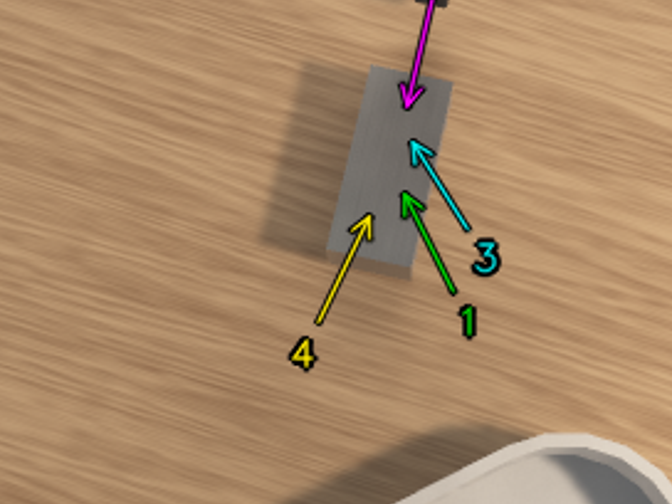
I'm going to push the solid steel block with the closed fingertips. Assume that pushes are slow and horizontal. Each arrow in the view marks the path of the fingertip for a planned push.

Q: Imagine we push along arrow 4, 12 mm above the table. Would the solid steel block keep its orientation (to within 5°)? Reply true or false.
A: true
